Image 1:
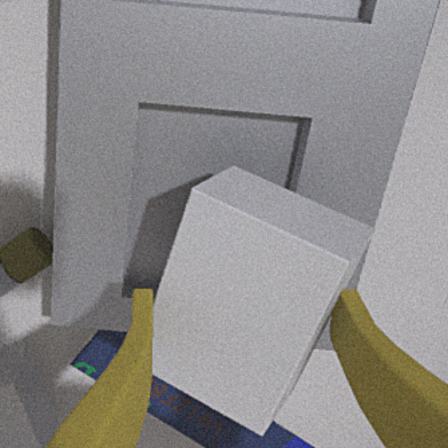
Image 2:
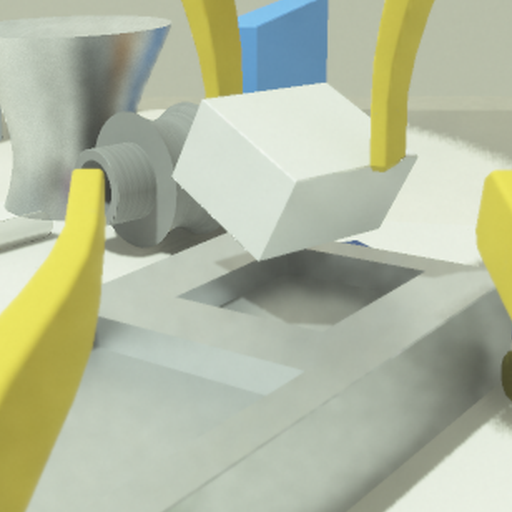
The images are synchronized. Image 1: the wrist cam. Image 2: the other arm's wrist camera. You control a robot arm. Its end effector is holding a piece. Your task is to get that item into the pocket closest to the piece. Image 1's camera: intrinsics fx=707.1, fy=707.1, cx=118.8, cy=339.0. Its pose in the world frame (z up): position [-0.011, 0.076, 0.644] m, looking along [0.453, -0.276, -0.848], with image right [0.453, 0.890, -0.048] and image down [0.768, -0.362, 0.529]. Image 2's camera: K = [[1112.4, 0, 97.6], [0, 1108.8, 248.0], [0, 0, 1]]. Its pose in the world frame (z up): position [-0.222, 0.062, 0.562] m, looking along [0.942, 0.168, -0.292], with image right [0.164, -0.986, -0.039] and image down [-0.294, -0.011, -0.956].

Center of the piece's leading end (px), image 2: (276, 204)
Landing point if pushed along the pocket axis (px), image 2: (275, 264)
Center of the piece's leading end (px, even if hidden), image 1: (265, 282)
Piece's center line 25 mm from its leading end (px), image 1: (229, 318)
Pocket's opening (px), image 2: (303, 283)
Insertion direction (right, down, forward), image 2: [0.04, 0.96, 0.29]
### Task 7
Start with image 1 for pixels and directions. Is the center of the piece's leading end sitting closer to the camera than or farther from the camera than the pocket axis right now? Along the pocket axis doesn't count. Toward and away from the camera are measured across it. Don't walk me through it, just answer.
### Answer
Farther
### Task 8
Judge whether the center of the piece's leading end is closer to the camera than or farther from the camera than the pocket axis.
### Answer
Farther
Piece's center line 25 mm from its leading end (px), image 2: (311, 129)
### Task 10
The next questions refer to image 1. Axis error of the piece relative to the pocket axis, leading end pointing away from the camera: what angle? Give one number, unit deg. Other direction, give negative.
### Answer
13
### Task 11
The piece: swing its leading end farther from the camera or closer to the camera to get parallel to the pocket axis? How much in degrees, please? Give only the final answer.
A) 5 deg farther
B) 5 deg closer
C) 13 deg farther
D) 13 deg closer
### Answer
D
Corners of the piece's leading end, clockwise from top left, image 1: (235, 167), (373, 229), (292, 387), (177, 325)
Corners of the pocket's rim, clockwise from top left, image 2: (175, 296), (288, 245), (426, 271), (322, 331)
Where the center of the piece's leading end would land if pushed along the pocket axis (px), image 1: (257, 253)
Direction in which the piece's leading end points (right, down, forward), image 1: [0.49, -0.39, 0.78]
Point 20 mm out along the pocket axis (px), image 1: (214, 245)
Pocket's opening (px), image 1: (209, 214)
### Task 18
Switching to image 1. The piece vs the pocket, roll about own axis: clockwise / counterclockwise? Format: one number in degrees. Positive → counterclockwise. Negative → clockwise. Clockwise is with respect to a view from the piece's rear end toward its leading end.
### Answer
-11
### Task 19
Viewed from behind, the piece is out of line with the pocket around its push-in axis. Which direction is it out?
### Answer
Clockwise
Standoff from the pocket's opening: 17.4 mm
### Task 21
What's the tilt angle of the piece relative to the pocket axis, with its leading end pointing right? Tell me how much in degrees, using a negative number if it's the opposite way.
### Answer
24
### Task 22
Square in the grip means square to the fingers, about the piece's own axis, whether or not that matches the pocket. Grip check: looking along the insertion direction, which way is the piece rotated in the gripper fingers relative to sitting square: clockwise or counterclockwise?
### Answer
Clockwise
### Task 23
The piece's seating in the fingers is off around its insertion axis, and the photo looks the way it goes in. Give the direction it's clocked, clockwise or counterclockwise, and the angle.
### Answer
clockwise, 18°
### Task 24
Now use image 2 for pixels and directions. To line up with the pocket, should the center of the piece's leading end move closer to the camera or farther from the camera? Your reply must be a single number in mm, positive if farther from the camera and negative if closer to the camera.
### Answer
-16.1
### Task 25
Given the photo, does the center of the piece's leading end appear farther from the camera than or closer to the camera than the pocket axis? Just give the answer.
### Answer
Farther
